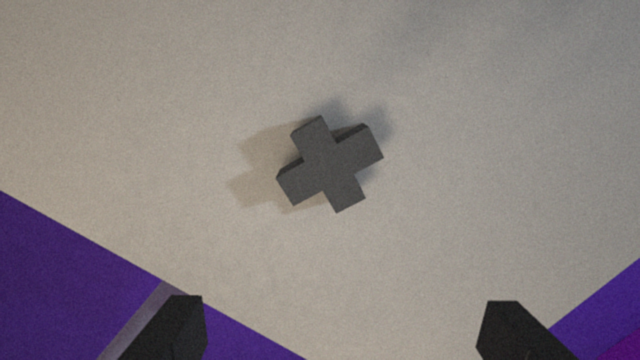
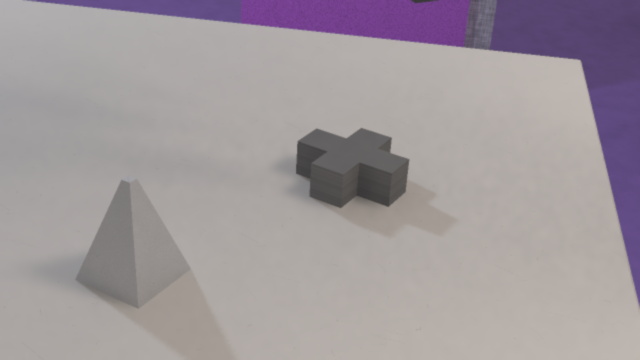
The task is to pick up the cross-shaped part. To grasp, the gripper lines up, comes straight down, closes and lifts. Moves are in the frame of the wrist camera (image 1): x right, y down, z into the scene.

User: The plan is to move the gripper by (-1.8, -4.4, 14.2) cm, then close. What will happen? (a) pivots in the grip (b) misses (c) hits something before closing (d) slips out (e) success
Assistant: c

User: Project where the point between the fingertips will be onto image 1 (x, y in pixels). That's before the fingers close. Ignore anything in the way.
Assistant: (307, 181)

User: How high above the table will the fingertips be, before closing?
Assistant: 1.2 cm

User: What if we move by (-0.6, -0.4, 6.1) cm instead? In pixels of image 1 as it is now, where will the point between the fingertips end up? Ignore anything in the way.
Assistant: (322, 255)

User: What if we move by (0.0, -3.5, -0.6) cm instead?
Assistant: (346, 213)

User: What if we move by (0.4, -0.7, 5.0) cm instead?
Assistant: (342, 255)

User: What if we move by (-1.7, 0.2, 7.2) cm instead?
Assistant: (304, 259)

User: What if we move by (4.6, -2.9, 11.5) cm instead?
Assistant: (391, 201)

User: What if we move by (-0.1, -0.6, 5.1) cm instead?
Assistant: (333, 256)

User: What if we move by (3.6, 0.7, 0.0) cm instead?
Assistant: (457, 344)

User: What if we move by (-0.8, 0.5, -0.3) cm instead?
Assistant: (318, 343)
